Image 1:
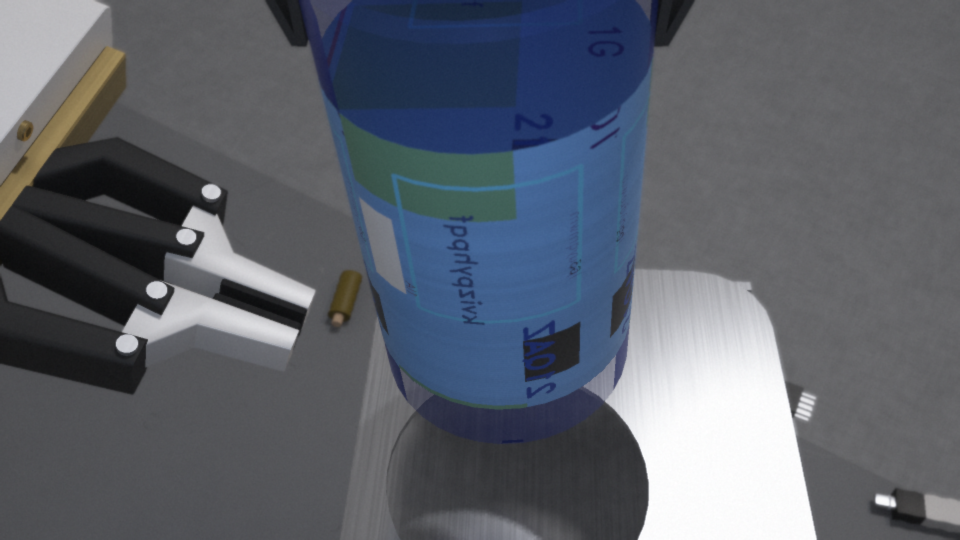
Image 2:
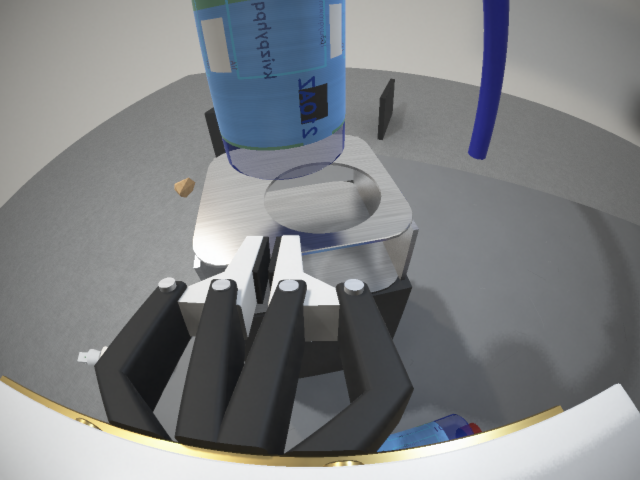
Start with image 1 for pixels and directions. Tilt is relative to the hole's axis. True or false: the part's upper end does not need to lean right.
false
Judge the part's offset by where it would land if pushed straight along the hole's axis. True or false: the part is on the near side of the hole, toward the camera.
False
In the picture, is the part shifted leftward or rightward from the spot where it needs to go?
It's shifted leftward.
